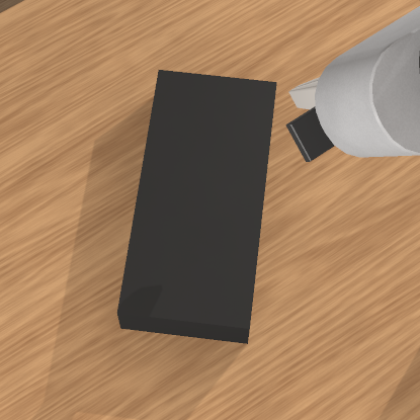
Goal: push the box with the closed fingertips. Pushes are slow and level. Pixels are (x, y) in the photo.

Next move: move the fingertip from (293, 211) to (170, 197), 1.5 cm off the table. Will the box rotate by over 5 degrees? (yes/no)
no
